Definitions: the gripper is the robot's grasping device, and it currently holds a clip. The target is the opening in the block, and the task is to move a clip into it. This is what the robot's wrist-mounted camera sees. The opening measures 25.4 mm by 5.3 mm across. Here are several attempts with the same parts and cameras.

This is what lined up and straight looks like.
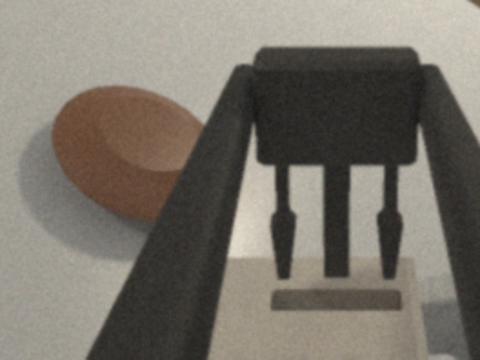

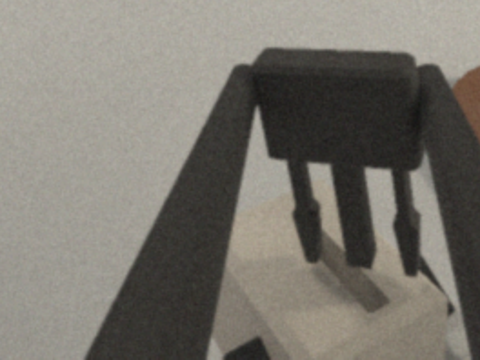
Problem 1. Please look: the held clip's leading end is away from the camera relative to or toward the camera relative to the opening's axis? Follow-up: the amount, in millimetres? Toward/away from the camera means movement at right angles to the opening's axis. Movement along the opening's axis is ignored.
2 mm toward

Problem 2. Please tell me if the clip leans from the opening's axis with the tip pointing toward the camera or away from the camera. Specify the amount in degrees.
4° away

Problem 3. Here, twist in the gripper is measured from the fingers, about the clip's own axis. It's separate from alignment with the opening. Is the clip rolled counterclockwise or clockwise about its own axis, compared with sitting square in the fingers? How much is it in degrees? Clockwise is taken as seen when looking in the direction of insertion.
16° clockwise

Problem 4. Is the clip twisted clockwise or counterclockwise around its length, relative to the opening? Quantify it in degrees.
39° counterclockwise

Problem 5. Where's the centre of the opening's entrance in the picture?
(341, 265)

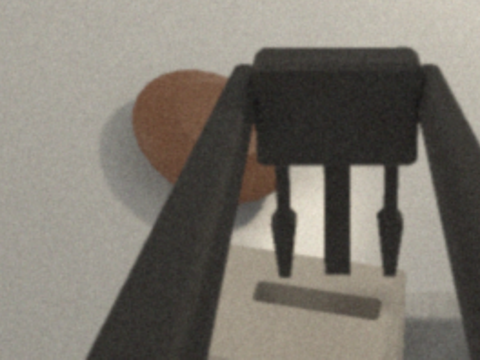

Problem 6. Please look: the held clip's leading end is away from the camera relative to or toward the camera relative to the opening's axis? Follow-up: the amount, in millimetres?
1 mm toward

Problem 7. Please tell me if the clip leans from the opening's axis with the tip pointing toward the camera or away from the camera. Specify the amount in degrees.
1° away

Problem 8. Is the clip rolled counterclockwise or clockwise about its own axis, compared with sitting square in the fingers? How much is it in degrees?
0°

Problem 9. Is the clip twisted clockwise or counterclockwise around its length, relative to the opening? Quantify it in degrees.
11° counterclockwise

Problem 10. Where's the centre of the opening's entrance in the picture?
(316, 299)

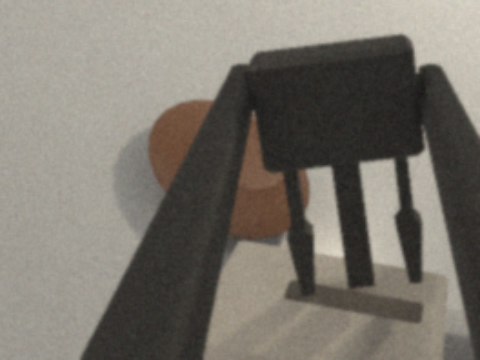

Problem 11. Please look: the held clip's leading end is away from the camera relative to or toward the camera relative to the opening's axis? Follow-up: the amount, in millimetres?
2 mm away

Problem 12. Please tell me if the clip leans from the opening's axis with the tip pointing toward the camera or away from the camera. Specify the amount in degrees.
1° toward

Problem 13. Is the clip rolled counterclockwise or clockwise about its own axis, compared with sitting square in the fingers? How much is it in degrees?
0°

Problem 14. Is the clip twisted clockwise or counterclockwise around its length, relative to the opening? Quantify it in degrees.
13° counterclockwise

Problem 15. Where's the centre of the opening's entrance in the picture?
(352, 300)

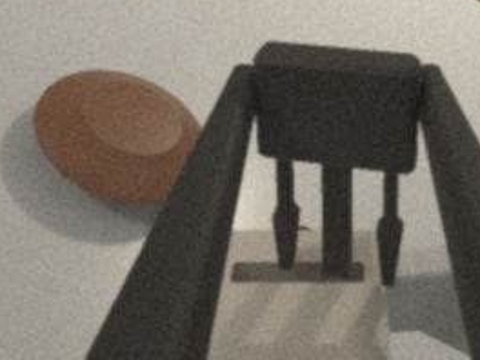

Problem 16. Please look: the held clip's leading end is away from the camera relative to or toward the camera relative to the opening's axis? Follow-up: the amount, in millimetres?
0 mm

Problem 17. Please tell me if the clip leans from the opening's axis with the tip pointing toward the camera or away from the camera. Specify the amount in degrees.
0°

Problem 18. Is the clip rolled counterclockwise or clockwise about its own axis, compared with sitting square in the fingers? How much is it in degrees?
12° clockwise

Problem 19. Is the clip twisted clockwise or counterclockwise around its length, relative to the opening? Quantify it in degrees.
12° clockwise

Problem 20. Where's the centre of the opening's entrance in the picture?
(298, 272)

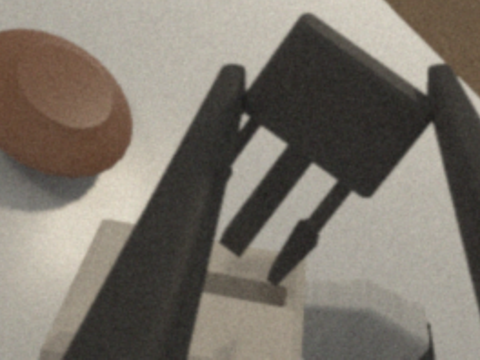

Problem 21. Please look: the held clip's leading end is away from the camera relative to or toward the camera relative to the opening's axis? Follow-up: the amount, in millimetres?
0 mm

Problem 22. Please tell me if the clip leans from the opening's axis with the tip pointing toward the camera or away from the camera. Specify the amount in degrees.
1° toward

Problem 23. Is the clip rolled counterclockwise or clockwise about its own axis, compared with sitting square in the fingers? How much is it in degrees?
10° clockwise

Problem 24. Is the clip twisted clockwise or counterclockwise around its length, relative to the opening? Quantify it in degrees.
10° clockwise

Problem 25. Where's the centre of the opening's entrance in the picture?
(221, 284)

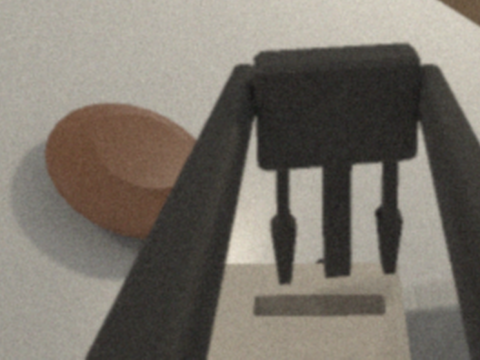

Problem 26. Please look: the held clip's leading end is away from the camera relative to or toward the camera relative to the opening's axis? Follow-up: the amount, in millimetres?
0 mm

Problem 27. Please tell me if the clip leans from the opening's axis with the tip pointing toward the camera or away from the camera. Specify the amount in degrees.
2° away

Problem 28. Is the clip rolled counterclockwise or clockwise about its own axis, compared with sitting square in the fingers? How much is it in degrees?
7° counterclockwise

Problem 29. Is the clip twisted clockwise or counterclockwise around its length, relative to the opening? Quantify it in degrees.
7° counterclockwise

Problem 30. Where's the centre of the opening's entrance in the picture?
(319, 305)

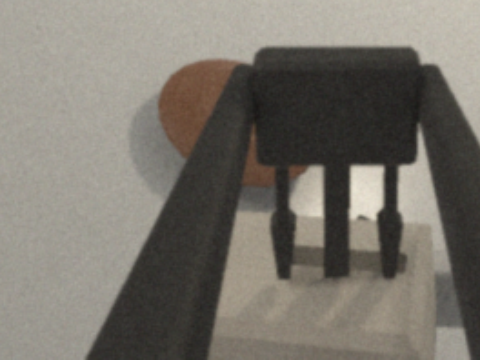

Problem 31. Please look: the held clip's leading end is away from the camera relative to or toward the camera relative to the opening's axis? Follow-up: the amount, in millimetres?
4 mm toward

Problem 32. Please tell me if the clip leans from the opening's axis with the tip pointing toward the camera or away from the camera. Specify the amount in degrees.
0°

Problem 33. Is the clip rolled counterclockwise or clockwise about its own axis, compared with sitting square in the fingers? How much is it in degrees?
1° counterclockwise

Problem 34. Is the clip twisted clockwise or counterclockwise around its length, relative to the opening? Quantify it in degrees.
12° counterclockwise

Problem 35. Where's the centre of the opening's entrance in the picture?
(342, 258)
